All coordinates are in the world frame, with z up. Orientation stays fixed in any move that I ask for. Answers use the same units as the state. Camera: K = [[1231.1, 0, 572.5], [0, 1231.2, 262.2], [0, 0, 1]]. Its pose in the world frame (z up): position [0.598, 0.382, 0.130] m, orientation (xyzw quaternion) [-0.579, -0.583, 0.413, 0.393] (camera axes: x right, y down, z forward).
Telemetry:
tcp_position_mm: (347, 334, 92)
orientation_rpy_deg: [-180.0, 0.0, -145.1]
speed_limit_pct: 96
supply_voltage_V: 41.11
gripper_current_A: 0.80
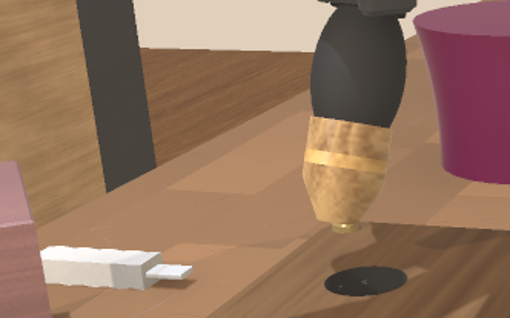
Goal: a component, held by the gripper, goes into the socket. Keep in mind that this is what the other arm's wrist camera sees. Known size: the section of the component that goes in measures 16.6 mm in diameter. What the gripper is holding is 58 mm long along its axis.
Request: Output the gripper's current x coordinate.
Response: 347 mm
